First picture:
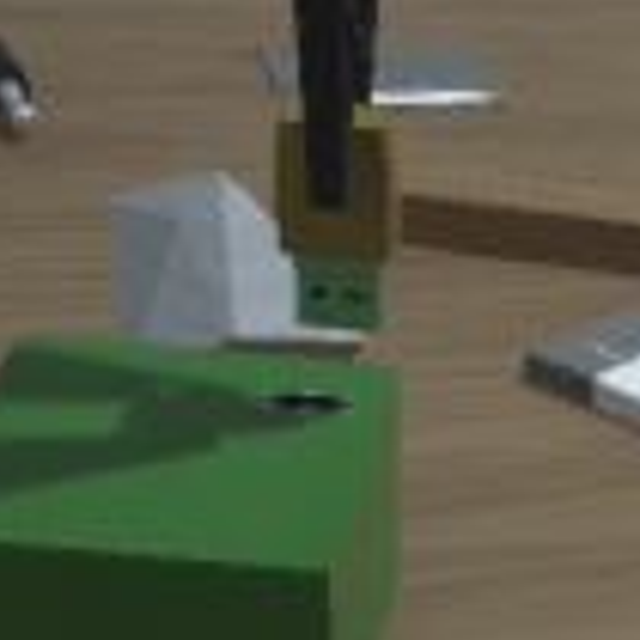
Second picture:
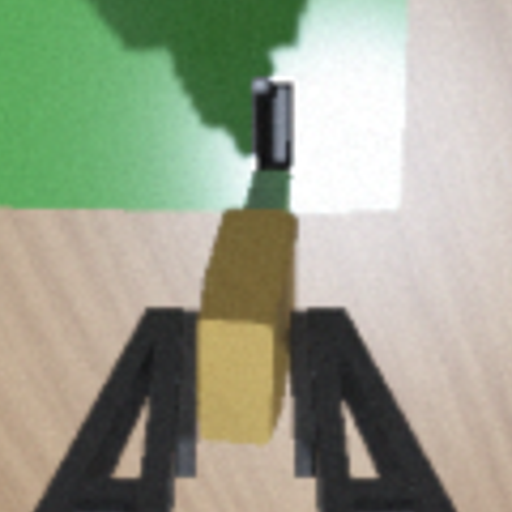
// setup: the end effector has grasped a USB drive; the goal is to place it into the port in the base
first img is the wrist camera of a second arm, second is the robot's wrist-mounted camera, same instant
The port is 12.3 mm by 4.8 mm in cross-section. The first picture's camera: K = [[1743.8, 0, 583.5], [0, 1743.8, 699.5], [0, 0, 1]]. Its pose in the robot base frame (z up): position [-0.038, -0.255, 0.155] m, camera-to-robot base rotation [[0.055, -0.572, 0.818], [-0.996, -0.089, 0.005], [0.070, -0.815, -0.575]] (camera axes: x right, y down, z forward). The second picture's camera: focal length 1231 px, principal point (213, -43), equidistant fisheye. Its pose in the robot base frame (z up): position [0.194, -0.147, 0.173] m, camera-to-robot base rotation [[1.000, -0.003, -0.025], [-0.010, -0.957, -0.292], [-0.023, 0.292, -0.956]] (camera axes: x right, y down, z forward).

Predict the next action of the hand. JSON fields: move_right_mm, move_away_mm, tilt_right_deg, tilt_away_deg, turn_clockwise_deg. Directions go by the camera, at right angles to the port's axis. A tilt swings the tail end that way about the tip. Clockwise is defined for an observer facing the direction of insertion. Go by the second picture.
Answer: {"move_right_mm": 0.7, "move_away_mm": -4.9, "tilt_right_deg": 7, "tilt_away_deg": 0, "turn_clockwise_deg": 0}
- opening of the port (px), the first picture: (308, 402)
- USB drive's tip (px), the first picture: (340, 322)
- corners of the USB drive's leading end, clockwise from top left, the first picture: (301, 311), (384, 318), (379, 334), (296, 326)
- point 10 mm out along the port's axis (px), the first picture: (307, 339)
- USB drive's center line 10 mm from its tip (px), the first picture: (338, 260)
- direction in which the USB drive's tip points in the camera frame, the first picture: [-0.07, 0.74, 0.67]
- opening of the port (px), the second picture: (274, 127)
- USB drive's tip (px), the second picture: (272, 216)
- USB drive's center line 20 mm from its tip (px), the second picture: (250, 315)
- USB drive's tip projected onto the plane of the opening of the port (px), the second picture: (270, 164)
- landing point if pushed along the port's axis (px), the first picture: (341, 406)
